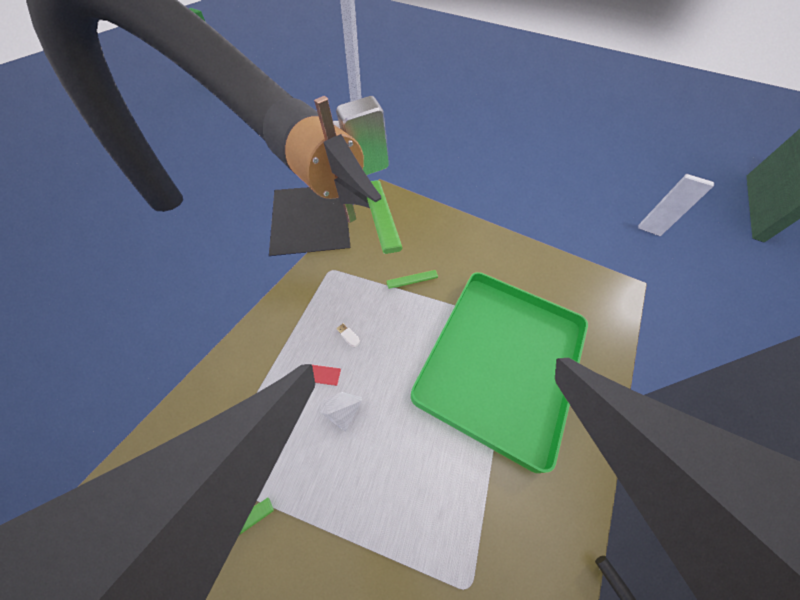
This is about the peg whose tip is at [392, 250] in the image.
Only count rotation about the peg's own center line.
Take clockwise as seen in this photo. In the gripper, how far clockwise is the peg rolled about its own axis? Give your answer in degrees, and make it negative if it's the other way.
+5

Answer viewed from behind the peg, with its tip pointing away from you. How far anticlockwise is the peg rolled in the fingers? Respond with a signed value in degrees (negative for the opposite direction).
+5

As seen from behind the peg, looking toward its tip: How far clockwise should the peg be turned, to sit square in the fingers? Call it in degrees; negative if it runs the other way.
+5
